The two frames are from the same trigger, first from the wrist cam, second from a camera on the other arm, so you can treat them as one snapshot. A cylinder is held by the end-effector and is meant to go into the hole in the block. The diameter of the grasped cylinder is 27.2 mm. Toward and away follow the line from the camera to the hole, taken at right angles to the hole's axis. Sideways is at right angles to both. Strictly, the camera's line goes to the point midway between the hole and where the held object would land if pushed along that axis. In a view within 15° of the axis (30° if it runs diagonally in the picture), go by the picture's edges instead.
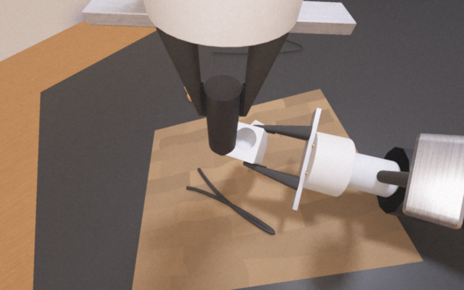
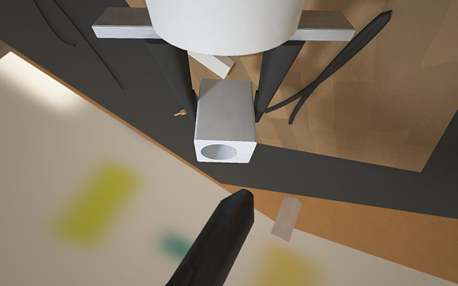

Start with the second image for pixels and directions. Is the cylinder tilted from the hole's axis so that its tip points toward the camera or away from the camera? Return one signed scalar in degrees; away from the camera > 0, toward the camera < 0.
14

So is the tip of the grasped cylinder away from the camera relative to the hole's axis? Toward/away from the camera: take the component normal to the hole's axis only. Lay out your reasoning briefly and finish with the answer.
The second image: tip at [247, 193], hole at [219, 152]
The first image: tip at [222, 151], hole at [245, 138]
Let g be the gap along the axis, d the offset away from the second image's camera, and s the offset to the right in the second image
s ≈ 20.8 mm
In the second image it looks 30.1 mm out along the axis: 0.9 g + 0.43 d - 0.03 s = 30.1
In the first image it looks 13.5 mm out along the axis: 0.27 g + 0.9 d - 0.34 s = 13.5
Solving: g = 27.1 mm, d = 14.7 mm
So: yes

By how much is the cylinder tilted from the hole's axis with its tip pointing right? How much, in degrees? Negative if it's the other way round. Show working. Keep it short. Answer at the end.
Tip at [247, 193]
50 mm back along its center line: [209, 259]
If it were straight, that would be at [250, 273]
The difference has a component of 40.7 px left
At about 1.62 px/mm, that's 40.7 / 1.62 = 25.1 mm
Its back end leans asin(25.1 / 50) = 30° that way, so its tip points right
So: 30
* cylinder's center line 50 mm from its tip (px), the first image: [222, 121]
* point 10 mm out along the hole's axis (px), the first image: [243, 137]
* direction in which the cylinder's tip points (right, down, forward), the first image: [-0.05, 0.55, 0.83]
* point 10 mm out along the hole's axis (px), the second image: [218, 165]
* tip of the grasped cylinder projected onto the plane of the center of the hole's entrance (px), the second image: [245, 160]
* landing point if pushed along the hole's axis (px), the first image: [230, 153]

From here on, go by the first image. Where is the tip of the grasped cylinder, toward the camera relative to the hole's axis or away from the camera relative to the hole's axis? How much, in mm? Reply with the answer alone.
away, 10.6 mm
